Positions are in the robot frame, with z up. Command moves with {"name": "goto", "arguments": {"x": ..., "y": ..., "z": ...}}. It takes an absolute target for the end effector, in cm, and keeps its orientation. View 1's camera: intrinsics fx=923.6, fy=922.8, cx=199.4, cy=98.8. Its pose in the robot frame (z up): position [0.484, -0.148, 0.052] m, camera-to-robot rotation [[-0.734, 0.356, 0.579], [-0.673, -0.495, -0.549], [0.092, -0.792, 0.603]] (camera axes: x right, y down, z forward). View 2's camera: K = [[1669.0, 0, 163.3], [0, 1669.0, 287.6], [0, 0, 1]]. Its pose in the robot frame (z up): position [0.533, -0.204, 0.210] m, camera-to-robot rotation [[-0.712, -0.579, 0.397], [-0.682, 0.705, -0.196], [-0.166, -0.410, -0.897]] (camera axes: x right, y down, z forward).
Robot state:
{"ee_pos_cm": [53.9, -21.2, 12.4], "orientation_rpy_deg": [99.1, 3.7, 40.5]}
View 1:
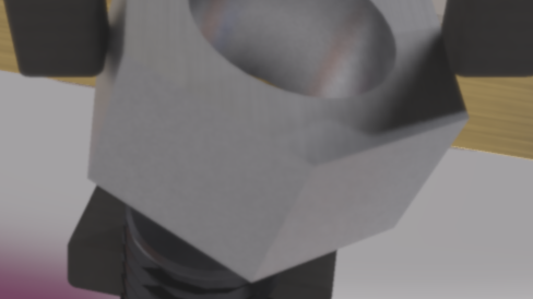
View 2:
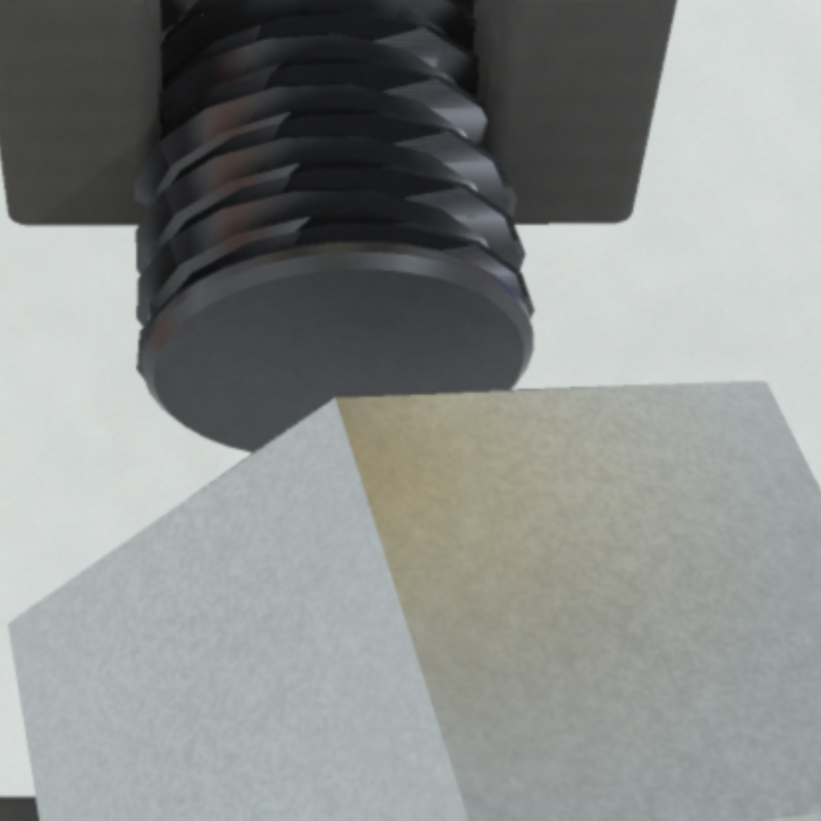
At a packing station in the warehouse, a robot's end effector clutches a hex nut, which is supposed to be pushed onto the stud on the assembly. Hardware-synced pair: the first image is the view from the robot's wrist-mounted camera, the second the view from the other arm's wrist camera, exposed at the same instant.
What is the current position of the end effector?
[53.9, -21.2, 12.4]

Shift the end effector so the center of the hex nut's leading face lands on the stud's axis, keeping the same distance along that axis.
{"name": "goto", "arguments": {"x": 54.1, "y": -21.0, "z": 12.4}}

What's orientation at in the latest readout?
[99.1, 3.7, 40.5]
